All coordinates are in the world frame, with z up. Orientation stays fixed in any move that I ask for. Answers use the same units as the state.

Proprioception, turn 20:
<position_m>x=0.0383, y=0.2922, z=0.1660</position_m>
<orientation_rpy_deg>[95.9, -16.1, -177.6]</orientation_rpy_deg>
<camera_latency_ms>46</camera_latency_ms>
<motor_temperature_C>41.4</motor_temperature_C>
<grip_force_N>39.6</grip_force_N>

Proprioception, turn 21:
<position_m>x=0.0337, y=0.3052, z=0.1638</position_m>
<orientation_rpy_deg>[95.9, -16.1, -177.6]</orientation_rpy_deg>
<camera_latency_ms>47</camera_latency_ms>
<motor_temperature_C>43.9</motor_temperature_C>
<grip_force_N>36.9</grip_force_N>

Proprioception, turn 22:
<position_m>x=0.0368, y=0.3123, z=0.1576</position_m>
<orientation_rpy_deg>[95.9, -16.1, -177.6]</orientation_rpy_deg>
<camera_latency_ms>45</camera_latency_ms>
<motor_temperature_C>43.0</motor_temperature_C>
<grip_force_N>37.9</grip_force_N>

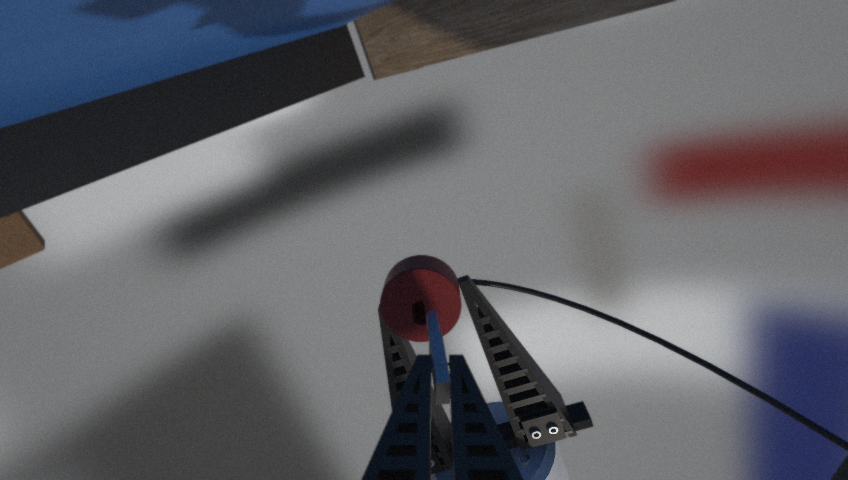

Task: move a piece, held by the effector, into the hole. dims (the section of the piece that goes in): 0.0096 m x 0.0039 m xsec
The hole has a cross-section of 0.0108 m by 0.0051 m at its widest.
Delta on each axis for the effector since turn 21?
x=0.0031, y=0.0071, z=-0.0062
